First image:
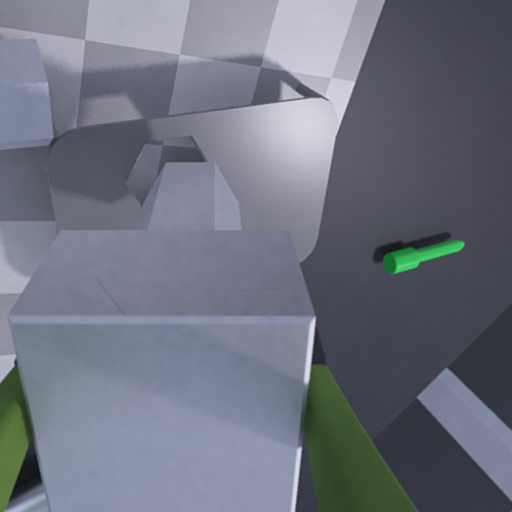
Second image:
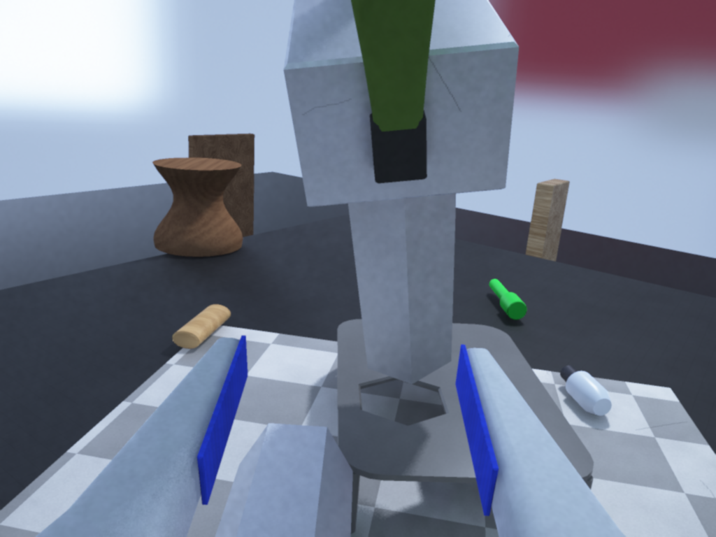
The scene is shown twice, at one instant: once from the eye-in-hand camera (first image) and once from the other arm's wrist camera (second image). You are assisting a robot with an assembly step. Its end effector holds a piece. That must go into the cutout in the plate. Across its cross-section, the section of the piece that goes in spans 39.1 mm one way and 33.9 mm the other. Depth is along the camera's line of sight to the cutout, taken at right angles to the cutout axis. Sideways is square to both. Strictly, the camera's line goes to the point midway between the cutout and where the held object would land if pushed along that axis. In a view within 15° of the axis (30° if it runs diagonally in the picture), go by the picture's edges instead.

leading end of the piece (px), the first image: (191,202)
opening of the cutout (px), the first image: (169,177)
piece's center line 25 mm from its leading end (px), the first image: (188,225)
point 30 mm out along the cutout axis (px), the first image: (194,210)
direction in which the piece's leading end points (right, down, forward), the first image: [0.01, -0.48, 0.88]
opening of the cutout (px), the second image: (402,397)
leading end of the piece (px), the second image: (407,346)
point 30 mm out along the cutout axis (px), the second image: (408,333)
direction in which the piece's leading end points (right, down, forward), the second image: [0.08, 0.75, 0.66]
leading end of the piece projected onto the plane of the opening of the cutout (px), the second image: (402,396)
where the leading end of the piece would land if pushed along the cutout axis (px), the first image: (171,177)
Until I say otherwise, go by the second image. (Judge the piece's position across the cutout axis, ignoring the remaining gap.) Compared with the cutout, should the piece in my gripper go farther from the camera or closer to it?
It should go closer to the camera.
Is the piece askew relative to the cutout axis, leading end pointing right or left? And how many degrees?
6° right
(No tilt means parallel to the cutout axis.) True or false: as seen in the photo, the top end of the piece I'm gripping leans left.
True
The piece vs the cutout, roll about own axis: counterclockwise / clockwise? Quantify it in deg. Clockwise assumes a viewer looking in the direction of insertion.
0°
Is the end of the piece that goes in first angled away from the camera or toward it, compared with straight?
away
